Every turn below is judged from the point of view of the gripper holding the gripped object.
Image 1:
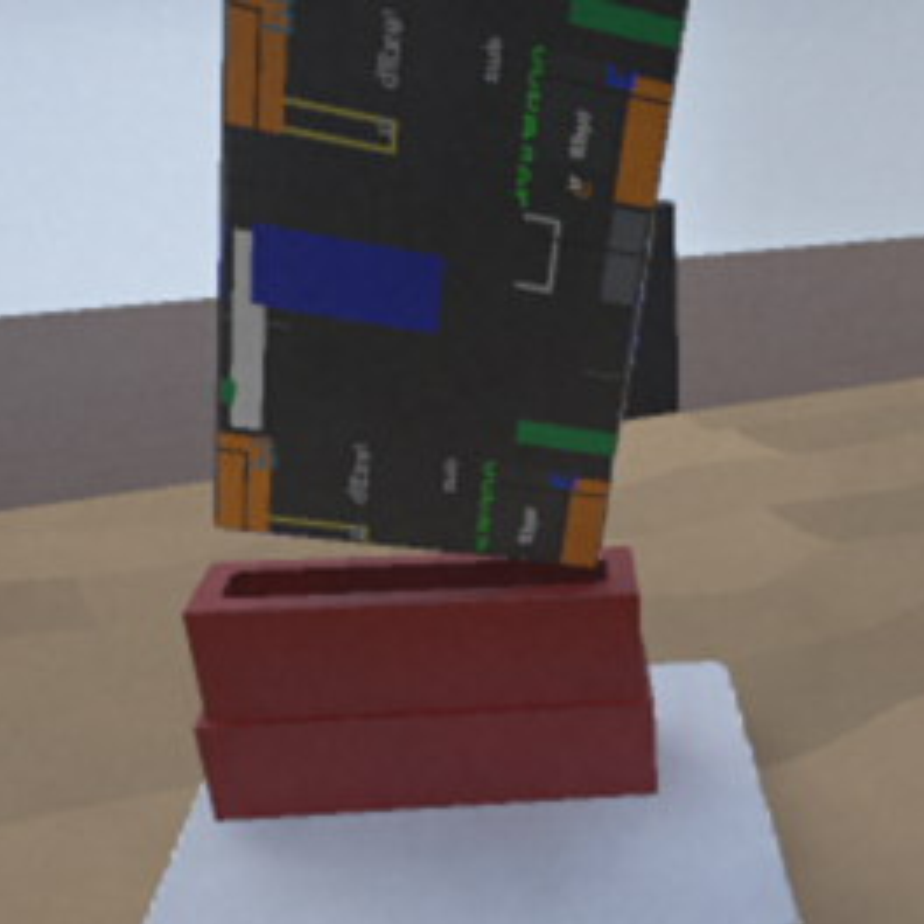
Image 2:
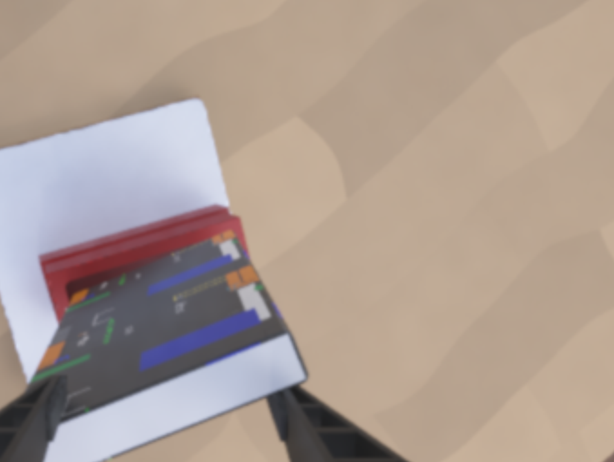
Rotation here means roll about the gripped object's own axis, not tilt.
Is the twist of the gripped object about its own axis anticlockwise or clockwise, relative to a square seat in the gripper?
Anticlockwise
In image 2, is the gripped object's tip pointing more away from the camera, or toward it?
Away
